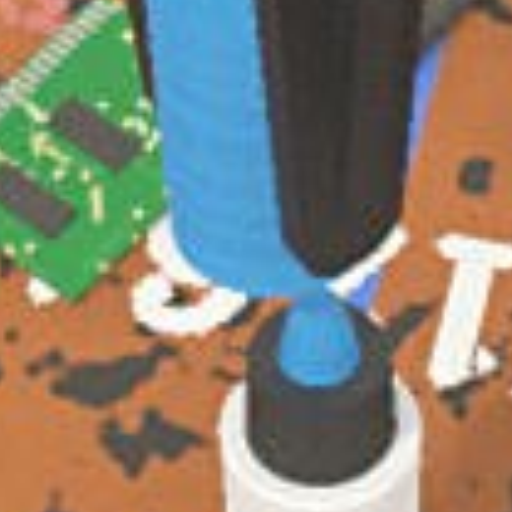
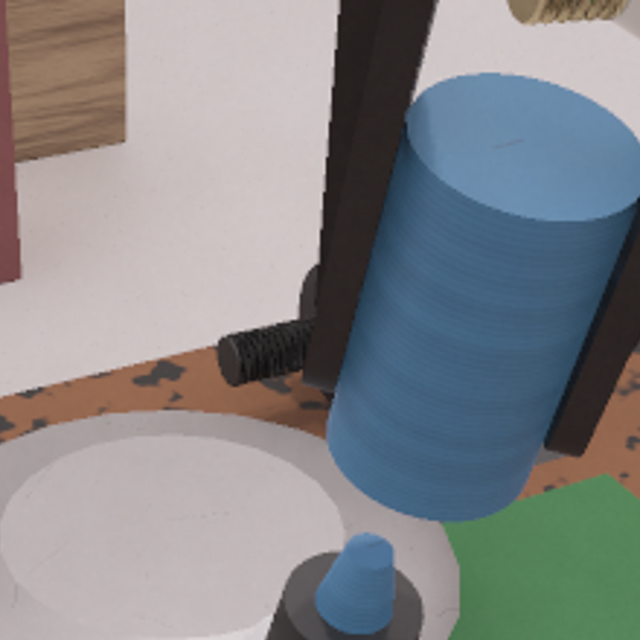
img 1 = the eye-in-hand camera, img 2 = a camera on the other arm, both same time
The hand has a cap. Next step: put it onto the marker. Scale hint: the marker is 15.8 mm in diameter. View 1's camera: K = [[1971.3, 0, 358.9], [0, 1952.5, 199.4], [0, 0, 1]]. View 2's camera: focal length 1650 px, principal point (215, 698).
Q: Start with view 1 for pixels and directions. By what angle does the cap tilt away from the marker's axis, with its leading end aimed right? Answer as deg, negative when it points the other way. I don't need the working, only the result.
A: 0
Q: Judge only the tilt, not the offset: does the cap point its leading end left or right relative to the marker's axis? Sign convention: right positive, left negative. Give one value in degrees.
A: 0
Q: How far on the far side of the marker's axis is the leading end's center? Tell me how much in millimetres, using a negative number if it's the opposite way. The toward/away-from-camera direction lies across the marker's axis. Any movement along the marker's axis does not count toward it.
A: 0.4
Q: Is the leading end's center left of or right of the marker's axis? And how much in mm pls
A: 3.6 mm left
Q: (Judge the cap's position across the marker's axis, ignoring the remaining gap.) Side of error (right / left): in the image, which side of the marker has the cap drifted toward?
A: Left
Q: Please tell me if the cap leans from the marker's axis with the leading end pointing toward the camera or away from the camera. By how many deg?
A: 0°
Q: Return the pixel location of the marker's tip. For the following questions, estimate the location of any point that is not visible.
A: (317, 303)
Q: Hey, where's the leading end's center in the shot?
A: (275, 219)
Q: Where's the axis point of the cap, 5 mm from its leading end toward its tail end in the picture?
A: (273, 182)
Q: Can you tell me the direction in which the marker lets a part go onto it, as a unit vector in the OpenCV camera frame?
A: [0.00, 0.68, 0.74]
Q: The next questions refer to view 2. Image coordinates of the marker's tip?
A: (370, 551)
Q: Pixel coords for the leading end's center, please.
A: (427, 448)
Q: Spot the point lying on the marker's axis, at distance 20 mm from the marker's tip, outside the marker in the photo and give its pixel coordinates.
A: (419, 394)
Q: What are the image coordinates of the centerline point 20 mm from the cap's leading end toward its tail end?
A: (486, 271)
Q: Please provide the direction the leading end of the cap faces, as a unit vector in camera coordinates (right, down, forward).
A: [-0.14, 0.61, 0.78]
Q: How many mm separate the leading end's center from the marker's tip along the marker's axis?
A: 11.8 mm
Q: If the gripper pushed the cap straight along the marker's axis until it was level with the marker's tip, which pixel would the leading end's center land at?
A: (398, 537)
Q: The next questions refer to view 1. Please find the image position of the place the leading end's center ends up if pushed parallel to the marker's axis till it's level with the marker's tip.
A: (279, 302)
